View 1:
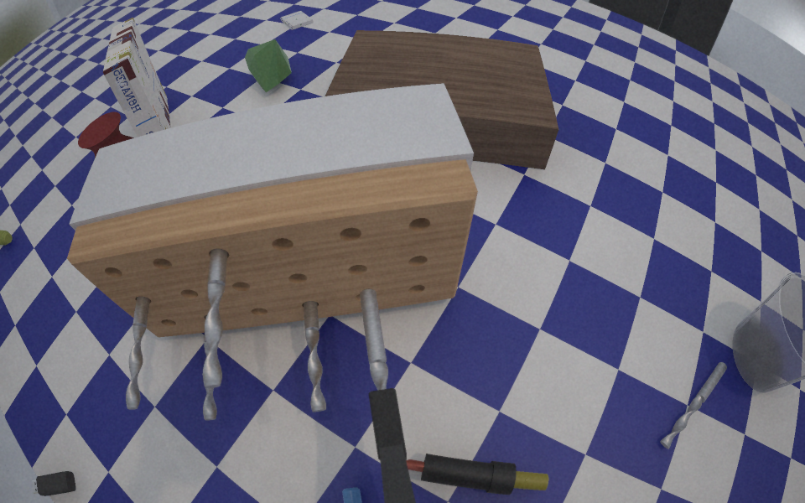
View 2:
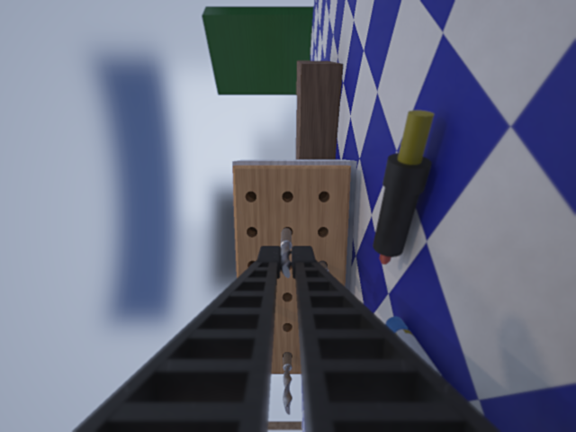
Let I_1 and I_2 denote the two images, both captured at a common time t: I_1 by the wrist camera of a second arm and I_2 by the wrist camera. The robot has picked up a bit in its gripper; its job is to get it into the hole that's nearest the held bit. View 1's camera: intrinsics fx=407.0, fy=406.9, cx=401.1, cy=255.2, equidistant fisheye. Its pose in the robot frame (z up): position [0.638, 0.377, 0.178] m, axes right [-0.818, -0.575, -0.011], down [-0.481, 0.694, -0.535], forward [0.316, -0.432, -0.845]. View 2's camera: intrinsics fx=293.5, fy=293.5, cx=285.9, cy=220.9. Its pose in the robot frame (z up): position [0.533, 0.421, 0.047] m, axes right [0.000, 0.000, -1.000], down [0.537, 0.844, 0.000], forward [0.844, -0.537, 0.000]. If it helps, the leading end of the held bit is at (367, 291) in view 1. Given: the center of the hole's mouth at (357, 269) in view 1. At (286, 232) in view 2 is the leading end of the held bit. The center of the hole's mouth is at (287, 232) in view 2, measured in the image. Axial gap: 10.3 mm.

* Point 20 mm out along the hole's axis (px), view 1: (363, 317)
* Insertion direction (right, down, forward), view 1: [-0.16, -0.83, 0.53]
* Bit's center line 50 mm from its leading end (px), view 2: (286, 261)
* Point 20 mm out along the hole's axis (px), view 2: (287, 241)
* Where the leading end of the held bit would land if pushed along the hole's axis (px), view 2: (286, 228)
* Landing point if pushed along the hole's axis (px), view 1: (364, 267)
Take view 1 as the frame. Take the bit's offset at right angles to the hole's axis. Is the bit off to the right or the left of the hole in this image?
The right
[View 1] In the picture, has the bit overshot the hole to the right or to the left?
It has overshot to the right.
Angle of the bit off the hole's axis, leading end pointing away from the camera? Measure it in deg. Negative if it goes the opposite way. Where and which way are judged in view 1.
0
